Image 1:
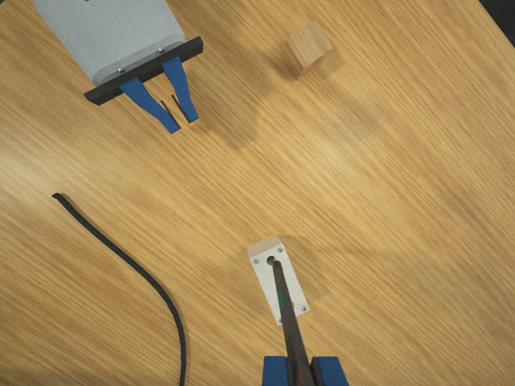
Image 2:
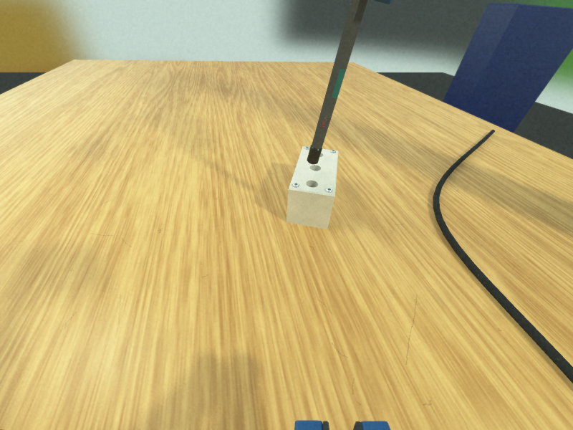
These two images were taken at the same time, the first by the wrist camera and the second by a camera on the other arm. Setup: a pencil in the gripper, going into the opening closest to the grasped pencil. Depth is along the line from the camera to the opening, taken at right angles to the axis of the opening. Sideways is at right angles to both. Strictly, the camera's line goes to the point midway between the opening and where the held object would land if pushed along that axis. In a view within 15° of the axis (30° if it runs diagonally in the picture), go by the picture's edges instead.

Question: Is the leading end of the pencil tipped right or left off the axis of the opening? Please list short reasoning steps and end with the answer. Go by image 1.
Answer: Leading end at (276, 264)
50 mm back along its center line: (283, 295)
If it were straight, that would be at (293, 294)
The difference has a component of 9.5 px left
At about 1.47 px/mm, that's 9.5 / 1.47 = 6.5 mm
Its rear end leans asin(6.5 / 50) = 7° that way, so its leading end points right
Answer: Right
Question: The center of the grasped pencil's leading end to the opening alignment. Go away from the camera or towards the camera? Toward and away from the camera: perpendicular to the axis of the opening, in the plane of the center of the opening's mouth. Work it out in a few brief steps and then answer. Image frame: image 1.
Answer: Image 1: leading end at (276, 264), opening at (271, 260)
Image 2: leading end at (312, 161), opening at (312, 183)
Let g be the gap along the axis, d the offset away from image 1's camera, and s the offset to the right in image 1
s ≈ 2.8 mm
In image 1 it looks 5.4 mm out along the axis: 0.41 g + 0.91 d - 0.01 s = 5.4
In image 2 it looks 17.0 mm out along the axis: 0.83 g + 0.56 d - 0.04 s = 17.0
Solving: g = 23.8 mm, d = -4.8 mm
Answer: Away
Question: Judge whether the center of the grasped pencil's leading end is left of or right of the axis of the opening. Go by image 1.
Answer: Right
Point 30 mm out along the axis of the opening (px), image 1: (278, 273)
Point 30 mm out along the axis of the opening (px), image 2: (316, 152)
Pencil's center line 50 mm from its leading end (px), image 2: (331, 96)
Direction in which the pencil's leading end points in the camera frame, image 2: [-0.17, 0.69, 0.70]
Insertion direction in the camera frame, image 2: [-0.05, 0.74, 0.67]
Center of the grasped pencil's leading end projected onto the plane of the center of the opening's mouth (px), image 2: (308, 186)
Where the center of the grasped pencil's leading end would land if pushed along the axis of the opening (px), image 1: (271, 255)
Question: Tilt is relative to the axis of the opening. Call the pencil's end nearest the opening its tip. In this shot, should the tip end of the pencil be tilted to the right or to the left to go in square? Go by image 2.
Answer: It should be tilted to the right.
